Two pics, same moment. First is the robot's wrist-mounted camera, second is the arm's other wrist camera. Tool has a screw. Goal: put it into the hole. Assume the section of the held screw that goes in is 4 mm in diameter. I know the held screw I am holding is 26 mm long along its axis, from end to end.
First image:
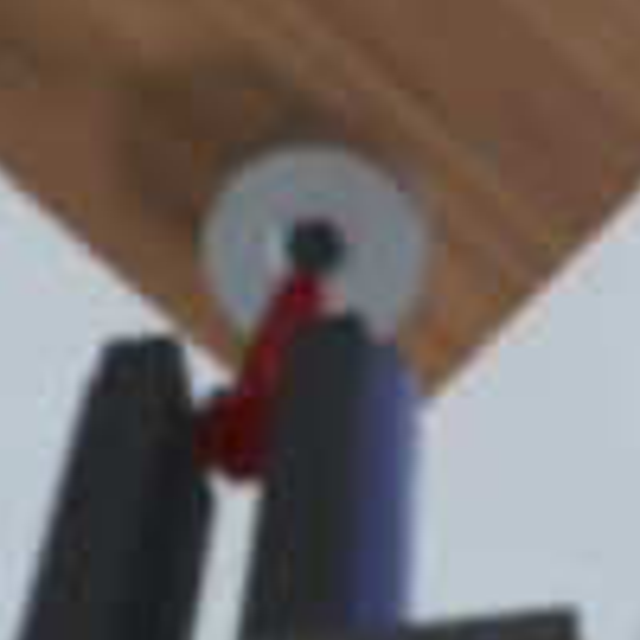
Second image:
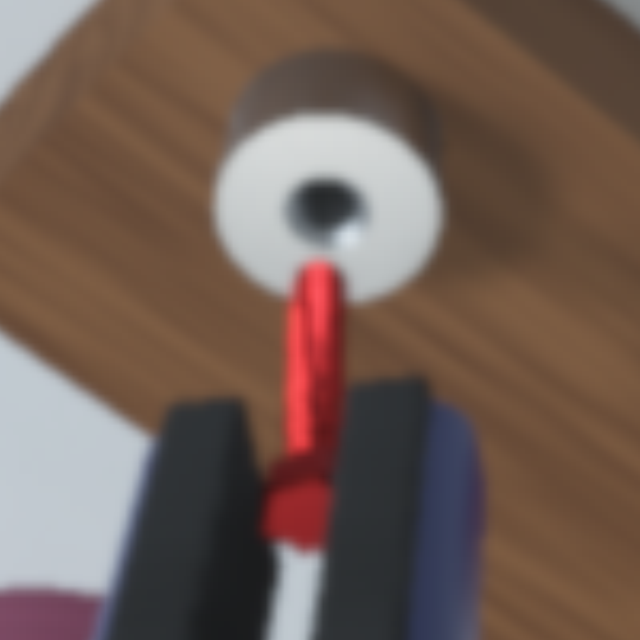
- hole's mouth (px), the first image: [312, 253]
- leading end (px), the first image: [300, 295]
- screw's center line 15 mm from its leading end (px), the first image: [269, 374]
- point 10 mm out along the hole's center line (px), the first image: [300, 300]
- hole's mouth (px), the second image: [327, 212]
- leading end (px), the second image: [320, 280]
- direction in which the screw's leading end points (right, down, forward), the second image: [-0.11, -0.53, 0.84]
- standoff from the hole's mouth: 8.7 mm
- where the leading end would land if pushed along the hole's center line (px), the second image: [328, 211]
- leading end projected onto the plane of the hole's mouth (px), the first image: [311, 254]
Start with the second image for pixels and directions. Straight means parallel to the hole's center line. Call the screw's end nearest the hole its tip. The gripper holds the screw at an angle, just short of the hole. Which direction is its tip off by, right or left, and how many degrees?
Left, 2 degrees
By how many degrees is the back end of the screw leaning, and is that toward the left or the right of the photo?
2°, toward the right.
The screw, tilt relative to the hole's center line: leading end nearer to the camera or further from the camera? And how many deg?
further, 1 degree
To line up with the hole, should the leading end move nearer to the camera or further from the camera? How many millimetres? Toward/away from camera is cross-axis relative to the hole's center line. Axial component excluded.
further, 0.1 mm
